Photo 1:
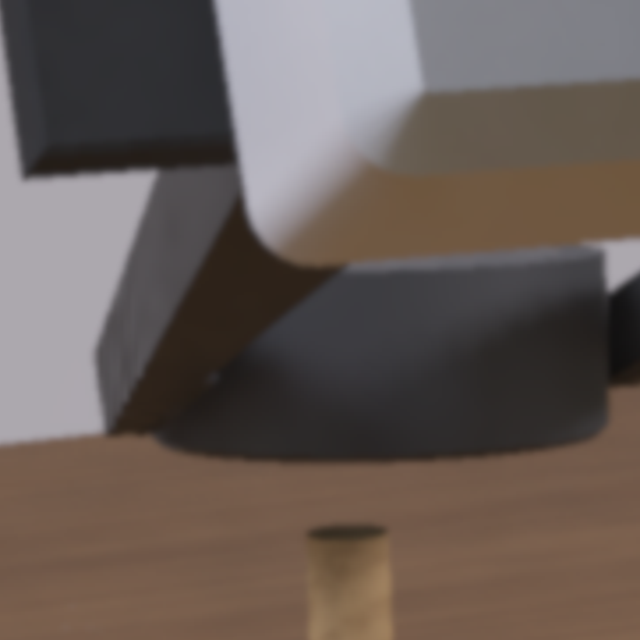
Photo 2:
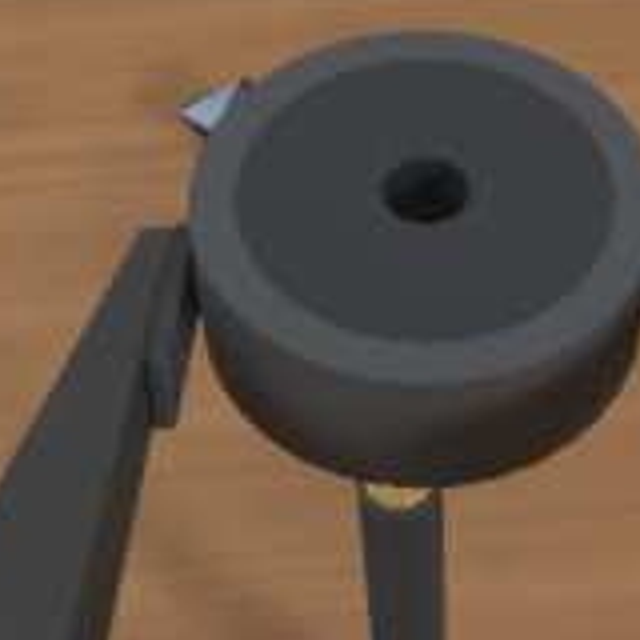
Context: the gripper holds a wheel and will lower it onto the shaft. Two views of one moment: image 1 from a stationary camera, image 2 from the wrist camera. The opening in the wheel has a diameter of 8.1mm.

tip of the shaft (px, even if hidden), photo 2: [391, 354]
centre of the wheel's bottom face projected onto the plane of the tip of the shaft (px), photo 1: [382, 528]
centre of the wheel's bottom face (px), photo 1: [379, 435]
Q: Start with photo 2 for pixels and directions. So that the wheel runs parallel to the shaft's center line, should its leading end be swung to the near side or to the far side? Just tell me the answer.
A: far side
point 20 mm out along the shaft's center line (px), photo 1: [339, 320]
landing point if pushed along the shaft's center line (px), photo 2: [425, 354]
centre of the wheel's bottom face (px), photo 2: [424, 304]
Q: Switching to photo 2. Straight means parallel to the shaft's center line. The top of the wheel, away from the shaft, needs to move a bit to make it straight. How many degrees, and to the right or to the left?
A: 2° to the left
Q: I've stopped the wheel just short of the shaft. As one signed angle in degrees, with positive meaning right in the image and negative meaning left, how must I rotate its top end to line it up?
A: -2°
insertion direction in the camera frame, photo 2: [-0.02, 0.66, 0.75]
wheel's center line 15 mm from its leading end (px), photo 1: [375, 274]
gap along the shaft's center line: 0.0088 m
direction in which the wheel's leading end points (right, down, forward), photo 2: [-0.05, 0.70, 0.71]
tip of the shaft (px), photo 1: [347, 532]
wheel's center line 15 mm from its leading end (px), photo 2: [425, 202]
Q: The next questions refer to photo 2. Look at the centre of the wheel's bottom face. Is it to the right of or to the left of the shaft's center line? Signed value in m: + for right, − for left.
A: 0.0035
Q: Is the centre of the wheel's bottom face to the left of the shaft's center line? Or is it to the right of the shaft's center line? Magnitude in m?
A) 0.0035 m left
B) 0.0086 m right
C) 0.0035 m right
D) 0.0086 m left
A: C
